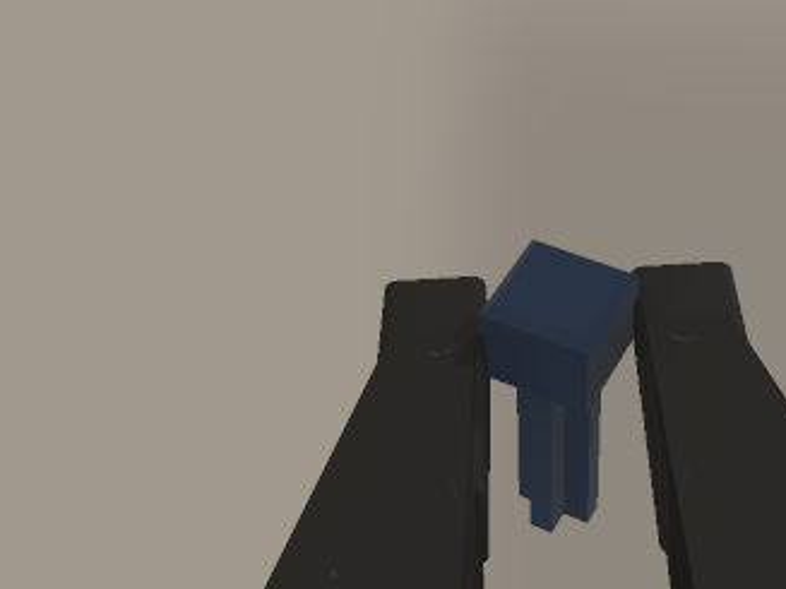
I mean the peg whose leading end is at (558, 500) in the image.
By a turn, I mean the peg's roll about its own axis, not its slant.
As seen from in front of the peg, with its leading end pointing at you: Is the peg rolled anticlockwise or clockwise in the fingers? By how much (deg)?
29° anticlockwise
